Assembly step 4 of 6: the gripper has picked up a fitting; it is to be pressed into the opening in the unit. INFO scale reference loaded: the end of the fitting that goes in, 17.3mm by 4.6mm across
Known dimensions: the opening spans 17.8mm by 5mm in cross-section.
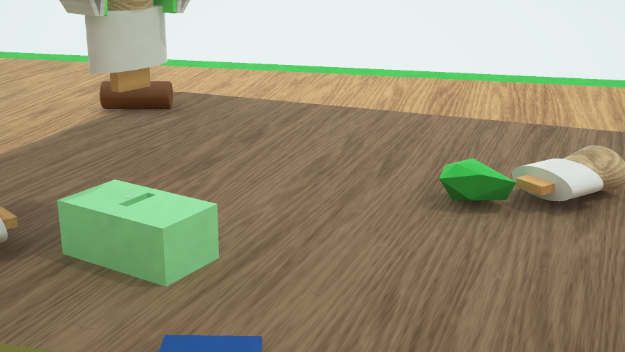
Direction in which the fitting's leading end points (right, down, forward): [0.00, 0.95, 0.32]
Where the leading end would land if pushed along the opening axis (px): (138, 194)
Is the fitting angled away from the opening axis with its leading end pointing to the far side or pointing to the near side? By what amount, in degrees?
0°
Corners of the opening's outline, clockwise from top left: (118, 204), (147, 192), (156, 194), (126, 206)
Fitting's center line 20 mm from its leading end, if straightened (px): (128, 40)
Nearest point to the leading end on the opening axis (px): (130, 91)
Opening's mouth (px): (137, 199)
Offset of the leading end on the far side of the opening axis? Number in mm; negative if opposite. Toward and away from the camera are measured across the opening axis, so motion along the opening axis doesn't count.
5.9
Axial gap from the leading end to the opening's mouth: 47.0 mm
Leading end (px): (131, 88)
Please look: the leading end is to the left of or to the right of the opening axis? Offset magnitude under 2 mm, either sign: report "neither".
neither
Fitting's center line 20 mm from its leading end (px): (128, 40)
